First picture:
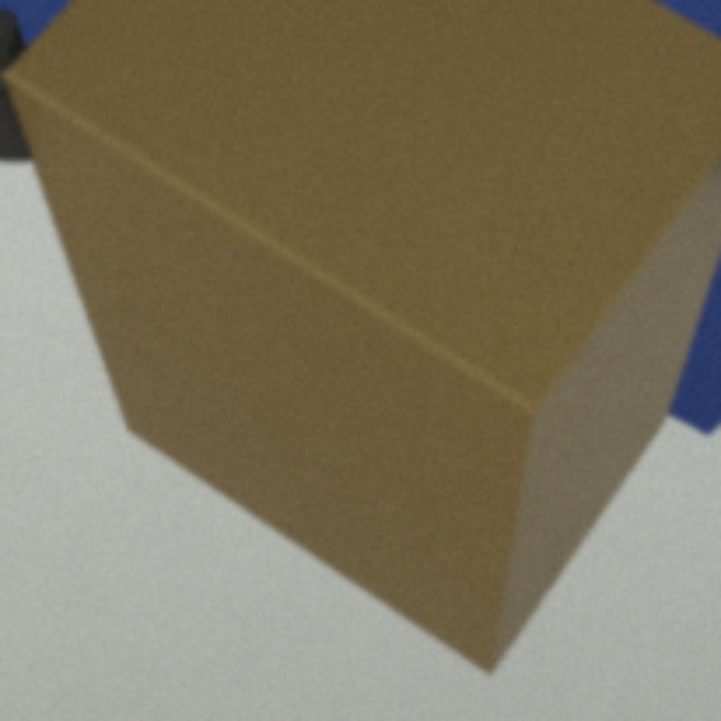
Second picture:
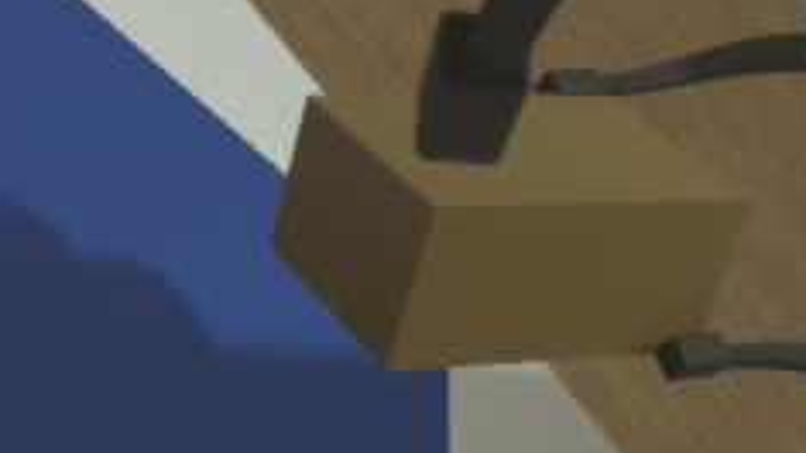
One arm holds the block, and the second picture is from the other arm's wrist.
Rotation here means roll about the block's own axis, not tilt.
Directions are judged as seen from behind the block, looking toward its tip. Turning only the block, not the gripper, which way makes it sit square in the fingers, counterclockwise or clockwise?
Counterclockwise
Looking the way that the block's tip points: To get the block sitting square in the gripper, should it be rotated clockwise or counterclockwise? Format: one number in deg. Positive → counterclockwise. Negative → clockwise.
30
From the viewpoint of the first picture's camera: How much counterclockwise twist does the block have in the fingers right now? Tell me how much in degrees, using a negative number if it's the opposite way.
-30
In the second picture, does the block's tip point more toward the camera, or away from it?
Toward
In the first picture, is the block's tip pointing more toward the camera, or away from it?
Away
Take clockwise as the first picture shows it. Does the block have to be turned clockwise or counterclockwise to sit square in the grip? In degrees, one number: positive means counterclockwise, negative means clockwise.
30
